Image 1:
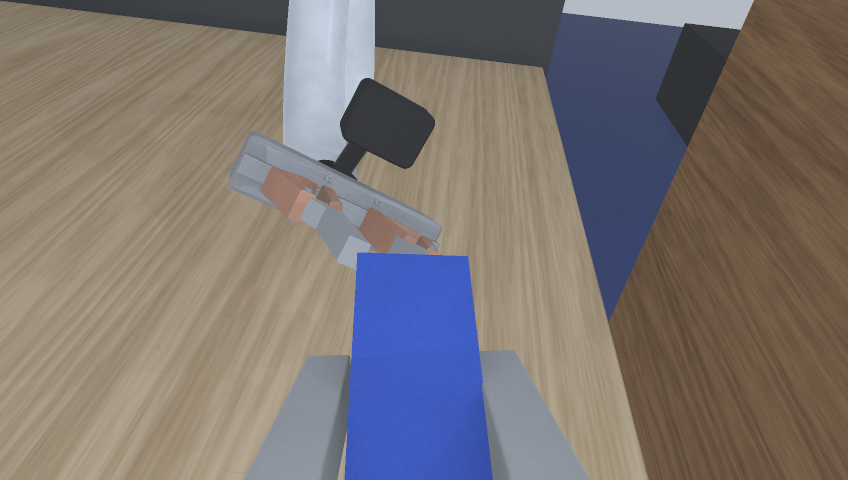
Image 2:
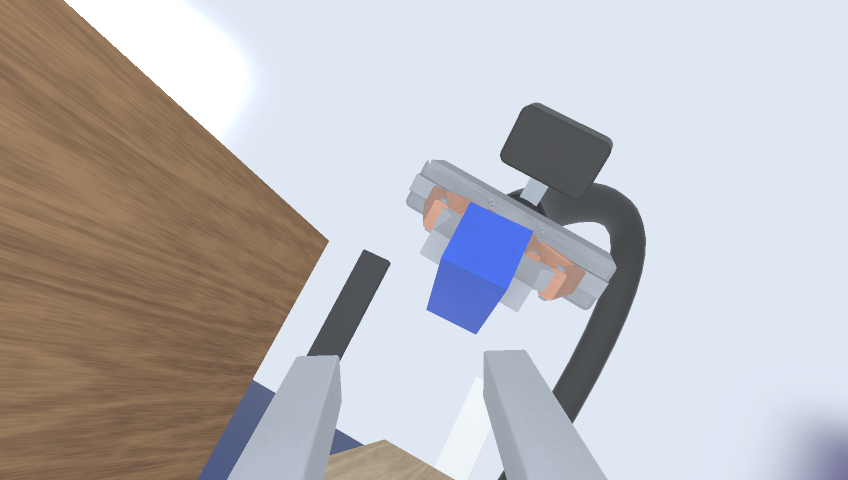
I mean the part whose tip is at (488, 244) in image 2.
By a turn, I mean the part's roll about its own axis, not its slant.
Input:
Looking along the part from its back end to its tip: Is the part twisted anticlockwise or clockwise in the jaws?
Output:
clockwise
